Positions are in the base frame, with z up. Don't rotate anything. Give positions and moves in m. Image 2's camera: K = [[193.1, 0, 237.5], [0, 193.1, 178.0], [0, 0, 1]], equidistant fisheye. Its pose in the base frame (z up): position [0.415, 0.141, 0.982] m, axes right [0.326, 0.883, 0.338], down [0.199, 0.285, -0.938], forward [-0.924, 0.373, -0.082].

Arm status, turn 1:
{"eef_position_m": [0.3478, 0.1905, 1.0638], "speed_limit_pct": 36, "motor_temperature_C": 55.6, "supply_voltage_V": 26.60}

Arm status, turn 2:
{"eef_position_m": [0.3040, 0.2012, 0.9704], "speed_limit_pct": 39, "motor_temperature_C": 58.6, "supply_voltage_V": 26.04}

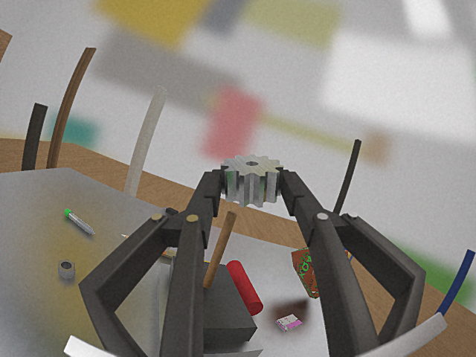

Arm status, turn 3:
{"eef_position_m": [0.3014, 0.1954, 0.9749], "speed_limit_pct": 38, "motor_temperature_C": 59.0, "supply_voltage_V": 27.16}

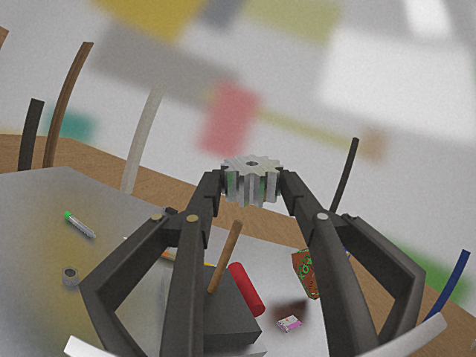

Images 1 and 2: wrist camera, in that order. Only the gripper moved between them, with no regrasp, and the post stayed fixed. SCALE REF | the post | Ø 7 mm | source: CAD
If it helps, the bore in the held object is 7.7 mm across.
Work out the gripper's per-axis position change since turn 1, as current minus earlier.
[-0.0464, 0.0049, -0.0889]
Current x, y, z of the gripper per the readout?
[0.3014, 0.1954, 0.9749]
